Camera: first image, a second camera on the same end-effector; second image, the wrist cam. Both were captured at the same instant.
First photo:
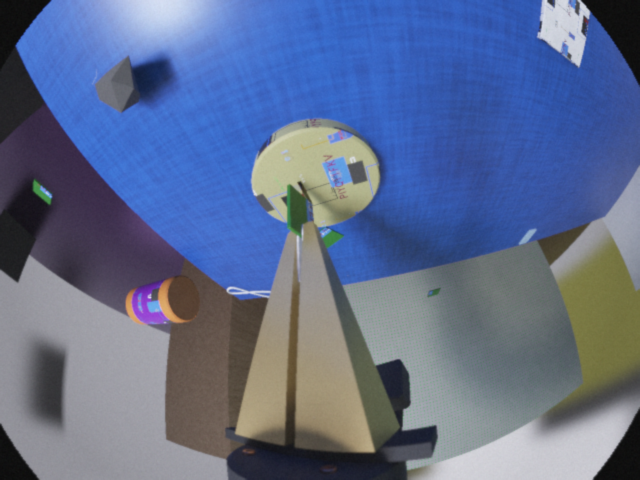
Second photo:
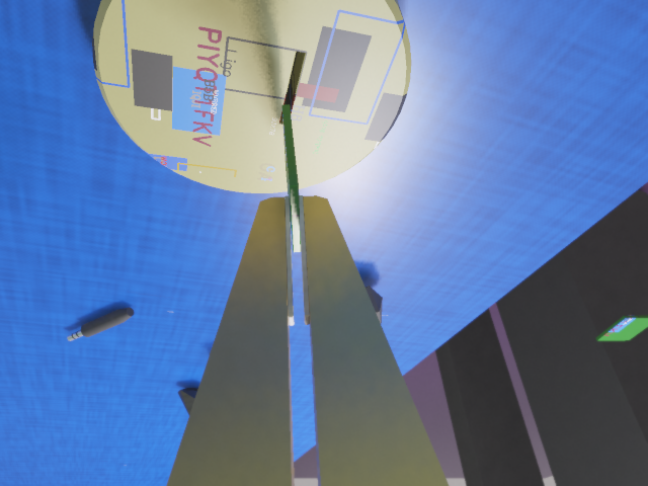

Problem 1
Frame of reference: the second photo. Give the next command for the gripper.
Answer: Swing the grasped SD card's rear end 3° further from the camera, pivoting on its leading end. Twist it 13° clockwise, as seen from its rear end. Shift the grasped SD card 2.0 mm to the right and 9.4 mm nearer to the camera. Then slide it straight in.
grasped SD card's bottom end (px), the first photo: (300, 194)
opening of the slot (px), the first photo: (305, 194)
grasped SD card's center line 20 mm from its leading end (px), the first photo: (301, 220)
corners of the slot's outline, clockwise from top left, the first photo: (297, 182), (300, 181), (313, 205), (310, 206)
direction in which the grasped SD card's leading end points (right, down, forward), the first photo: [-0.08, -0.86, 0.51]
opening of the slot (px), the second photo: (291, 90)
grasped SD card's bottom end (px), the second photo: (287, 140)
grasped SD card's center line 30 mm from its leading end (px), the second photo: (295, 215)
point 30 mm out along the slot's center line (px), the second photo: (296, 165)
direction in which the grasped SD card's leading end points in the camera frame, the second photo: [-0.11, -0.76, 0.64]
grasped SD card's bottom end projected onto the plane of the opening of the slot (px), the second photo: (286, 117)
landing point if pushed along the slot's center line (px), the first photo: (300, 184)
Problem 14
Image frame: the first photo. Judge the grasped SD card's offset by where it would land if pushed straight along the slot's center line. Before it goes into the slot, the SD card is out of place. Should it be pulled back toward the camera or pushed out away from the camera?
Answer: Pushed out
